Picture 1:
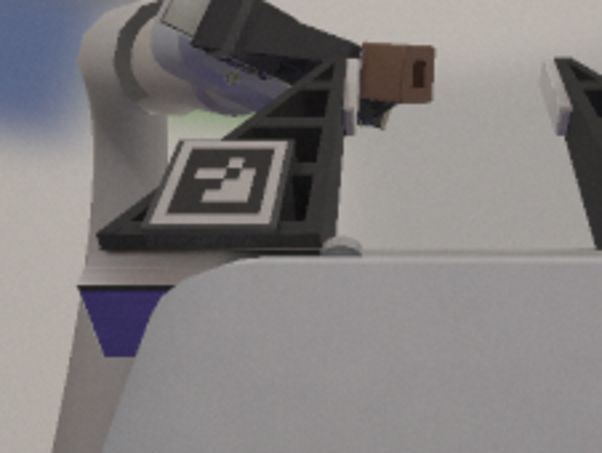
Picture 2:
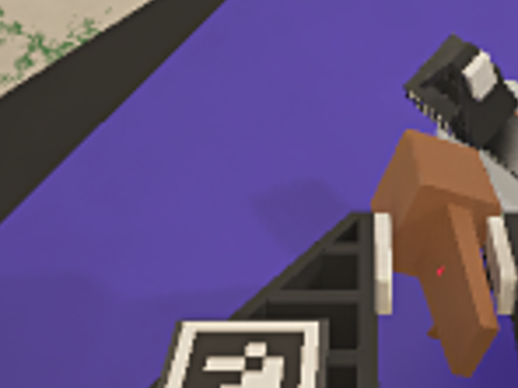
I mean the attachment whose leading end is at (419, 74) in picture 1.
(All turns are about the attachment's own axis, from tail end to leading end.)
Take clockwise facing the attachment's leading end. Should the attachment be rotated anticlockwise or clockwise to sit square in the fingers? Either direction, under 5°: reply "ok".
Clockwise
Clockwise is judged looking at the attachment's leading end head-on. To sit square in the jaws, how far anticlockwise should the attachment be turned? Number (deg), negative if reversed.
-22
